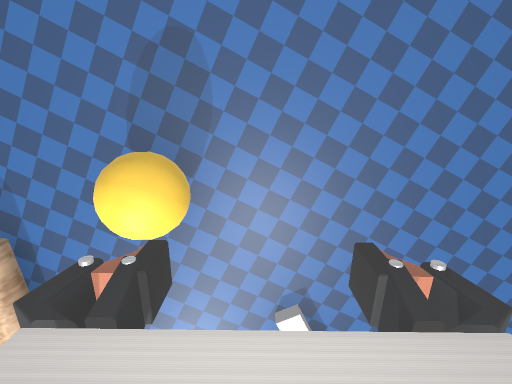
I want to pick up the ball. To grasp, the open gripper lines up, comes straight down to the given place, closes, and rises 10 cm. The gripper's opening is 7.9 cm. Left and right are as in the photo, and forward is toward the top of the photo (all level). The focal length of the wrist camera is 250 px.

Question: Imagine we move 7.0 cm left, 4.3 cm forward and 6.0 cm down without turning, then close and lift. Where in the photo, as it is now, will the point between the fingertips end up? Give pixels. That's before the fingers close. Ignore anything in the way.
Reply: (147, 147)

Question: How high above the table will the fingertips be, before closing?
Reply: 2.3 cm

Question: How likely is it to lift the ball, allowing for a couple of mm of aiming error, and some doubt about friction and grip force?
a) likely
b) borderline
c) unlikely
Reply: c
